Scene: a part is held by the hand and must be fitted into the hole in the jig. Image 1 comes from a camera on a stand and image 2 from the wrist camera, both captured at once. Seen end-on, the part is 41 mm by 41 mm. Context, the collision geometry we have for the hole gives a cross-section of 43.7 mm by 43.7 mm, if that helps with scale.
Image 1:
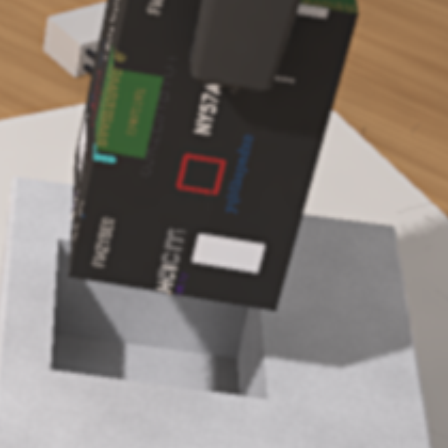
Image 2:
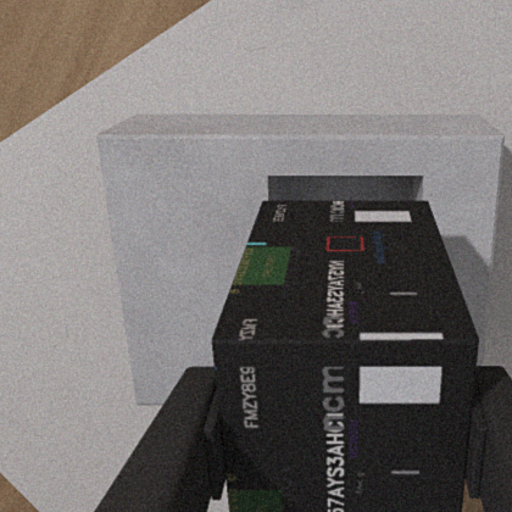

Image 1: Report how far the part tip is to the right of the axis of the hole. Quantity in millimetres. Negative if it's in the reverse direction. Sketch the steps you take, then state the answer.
Tip at [170, 232], hole at [157, 315]
Gap along the axis ≈ 21.7 mm
Pushed straight in, it lands at [155, 315]
Its miss has a component of 2.5 px left
Scale that way ≈ 4.84 px/mm
Offset = 2.5 / 4.84 = 0.5 mm
=> -0.5
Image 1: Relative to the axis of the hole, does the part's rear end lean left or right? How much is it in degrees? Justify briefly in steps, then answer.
Tip at [170, 232]
30 mm back along its center line: [199, 112]
If it were straight, that would be at [193, 111]
The difference has a component of 6.4 px right
At about 5.14 px/mm, that's 6.4 / 5.14 = 1.2 mm
Its rear end leans asin(1.2 / 30) = 2° that way, so its tip points left
=> right, 2°
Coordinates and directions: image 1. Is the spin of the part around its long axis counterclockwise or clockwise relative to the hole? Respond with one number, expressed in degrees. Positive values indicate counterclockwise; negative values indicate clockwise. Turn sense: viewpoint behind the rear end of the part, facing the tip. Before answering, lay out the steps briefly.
Across its tip, its midline runs from [73, 216] to [268, 248]
Matched to the hole, that would run from [73, 216] to [268, 248]
So it's rolled about 0°
=> 0
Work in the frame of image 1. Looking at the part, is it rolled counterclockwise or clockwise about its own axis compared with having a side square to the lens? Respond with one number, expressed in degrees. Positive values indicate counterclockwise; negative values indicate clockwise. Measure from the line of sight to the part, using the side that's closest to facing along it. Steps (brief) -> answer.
Across its tip, its midline runs from [73, 216] to [268, 248]
Square to the camera, that would run from [75, 208] to [267, 257]
So it's rolled about 9° counterclockwise
=> 9
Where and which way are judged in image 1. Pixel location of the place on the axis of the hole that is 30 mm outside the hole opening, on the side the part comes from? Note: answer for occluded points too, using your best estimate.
[179, 200]
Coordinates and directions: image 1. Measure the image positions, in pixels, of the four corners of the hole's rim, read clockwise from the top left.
[57, 238], [257, 264], [267, 399], [50, 370]
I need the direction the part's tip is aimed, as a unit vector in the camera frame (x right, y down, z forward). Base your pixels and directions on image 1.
[-0.11, 0.86, 0.50]
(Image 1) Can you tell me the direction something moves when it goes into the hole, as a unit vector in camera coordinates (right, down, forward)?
[-0.07, 0.86, 0.50]
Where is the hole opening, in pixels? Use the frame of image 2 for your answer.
[345, 249]
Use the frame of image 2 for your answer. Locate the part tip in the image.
[345, 275]
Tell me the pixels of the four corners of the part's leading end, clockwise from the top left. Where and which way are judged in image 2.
[264, 201], [425, 201], [418, 341], [272, 341]
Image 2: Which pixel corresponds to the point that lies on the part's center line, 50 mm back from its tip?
[345, 381]
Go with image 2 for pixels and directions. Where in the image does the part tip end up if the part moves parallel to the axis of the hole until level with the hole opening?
[345, 247]
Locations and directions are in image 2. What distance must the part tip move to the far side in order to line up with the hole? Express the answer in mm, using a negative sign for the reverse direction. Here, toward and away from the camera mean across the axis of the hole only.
0.5
